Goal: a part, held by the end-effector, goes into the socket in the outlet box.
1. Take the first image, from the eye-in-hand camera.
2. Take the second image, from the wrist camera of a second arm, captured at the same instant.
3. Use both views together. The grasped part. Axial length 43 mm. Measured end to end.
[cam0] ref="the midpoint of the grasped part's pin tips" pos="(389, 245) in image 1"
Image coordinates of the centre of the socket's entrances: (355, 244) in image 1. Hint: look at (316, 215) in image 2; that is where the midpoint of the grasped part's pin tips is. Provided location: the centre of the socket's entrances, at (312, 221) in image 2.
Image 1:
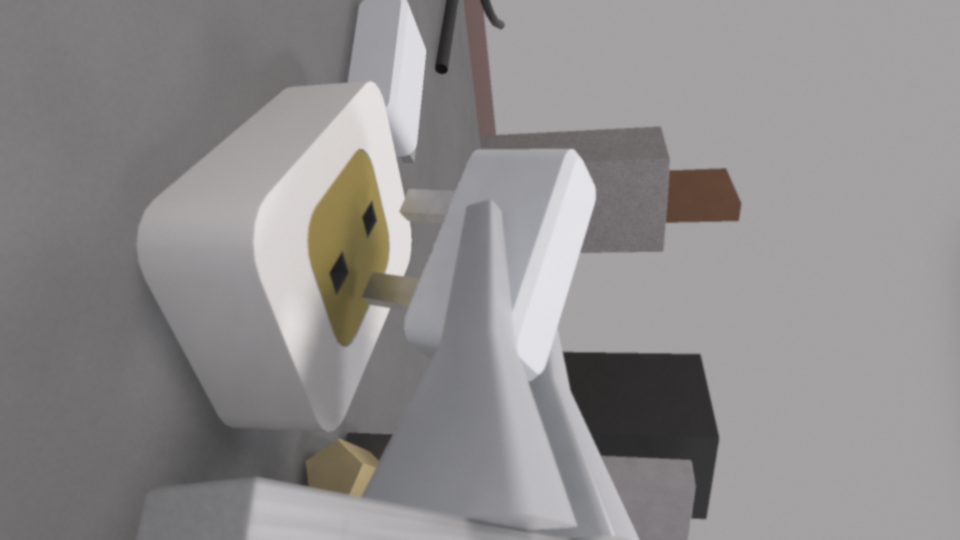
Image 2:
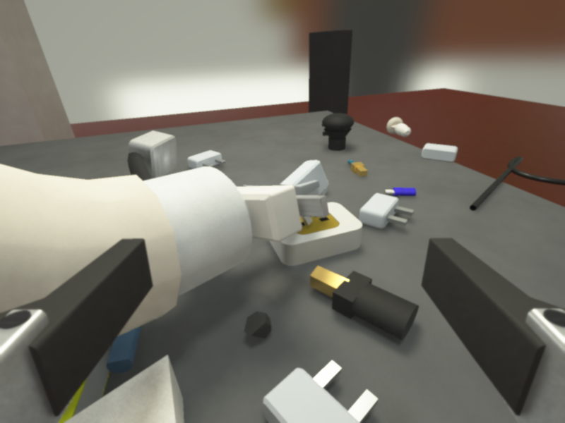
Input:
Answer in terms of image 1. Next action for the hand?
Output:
Swing the part's tail end 5 degrees up in the image and 21 degrees away from the camera, pivoting on its tip. Twist it 27 degrees clockwise, as seen from its tail end. Move the part 3.1 mm toward the camera. Then push it straight in.
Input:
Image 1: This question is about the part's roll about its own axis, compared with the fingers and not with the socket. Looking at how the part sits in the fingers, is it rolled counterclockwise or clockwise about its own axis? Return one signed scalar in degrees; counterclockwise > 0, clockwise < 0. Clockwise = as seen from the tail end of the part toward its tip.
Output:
-3
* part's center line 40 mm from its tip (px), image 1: (548, 261)
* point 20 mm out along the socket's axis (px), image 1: (441, 242)
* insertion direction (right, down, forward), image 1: [-0.98, 0.01, 0.18]
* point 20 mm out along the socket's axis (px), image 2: (313, 201)
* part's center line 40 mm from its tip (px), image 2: (298, 176)
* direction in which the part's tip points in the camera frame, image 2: [0.40, 0.79, 0.46]
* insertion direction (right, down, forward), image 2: [0.03, 0.87, 0.49]
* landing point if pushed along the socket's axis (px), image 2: (316, 222)
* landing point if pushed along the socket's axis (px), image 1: (360, 245)
